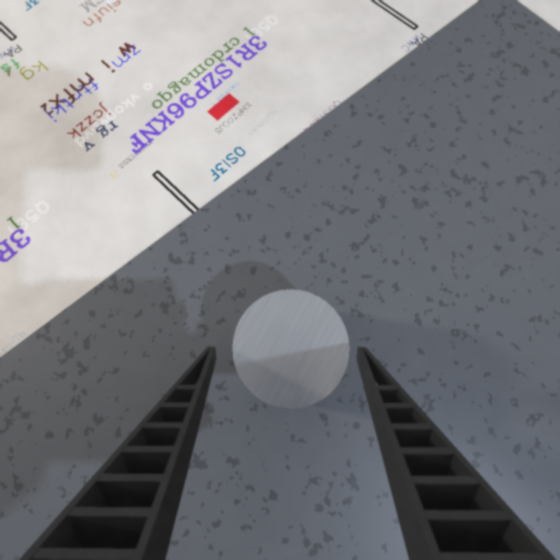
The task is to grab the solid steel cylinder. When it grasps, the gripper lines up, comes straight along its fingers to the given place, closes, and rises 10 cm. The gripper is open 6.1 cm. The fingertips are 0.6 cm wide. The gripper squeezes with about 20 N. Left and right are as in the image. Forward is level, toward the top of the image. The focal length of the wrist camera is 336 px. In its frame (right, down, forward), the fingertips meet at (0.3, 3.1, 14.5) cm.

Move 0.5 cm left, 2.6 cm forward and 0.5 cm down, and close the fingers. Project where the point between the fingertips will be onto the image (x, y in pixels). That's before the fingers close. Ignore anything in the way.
(276, 296)

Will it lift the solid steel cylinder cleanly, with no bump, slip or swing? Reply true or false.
false
